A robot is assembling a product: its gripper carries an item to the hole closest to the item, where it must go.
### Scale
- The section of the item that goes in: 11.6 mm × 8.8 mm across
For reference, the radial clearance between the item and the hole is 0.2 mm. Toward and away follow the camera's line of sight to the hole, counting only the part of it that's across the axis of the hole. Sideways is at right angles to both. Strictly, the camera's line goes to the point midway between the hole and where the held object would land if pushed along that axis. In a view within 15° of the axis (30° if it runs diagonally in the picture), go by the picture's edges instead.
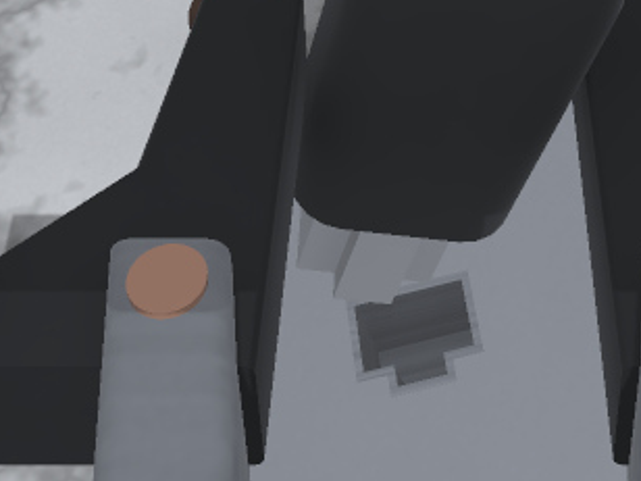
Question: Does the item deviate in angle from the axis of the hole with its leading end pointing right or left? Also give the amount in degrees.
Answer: left, 21°
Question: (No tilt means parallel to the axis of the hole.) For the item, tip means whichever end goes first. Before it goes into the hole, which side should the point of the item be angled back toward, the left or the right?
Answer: It should be angled back toward the right.
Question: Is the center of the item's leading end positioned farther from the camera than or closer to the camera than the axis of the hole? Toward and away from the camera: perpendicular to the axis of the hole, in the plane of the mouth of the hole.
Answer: closer
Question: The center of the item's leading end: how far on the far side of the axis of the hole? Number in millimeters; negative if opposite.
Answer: -3.5
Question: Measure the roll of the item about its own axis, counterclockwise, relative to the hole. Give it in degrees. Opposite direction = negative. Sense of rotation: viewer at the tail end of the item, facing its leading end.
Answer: -11
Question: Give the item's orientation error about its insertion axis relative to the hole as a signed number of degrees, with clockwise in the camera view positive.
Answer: 11°
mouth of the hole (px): [413, 325]
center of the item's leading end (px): [364, 240]
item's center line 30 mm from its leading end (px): [443, 50]
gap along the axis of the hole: 32.2 mm
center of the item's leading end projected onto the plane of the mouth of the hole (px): [419, 360]
